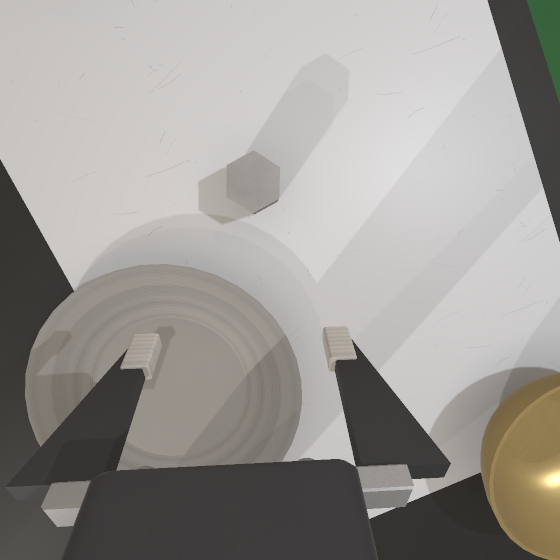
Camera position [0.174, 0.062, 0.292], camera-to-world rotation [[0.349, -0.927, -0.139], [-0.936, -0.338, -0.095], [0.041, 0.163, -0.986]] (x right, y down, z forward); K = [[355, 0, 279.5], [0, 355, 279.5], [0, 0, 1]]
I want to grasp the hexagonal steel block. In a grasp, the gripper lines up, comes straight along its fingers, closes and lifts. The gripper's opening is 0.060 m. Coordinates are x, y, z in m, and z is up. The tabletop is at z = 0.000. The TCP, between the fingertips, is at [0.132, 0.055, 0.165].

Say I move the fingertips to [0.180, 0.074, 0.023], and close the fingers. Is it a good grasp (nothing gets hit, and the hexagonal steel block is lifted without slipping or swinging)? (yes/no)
no

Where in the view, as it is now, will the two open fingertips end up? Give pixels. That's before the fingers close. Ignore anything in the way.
[210, 209] and [292, 207]

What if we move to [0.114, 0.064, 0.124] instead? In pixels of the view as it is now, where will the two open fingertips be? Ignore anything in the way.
[157, 338] and [280, 333]

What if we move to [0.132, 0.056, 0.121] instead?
[185, 309] and [307, 305]
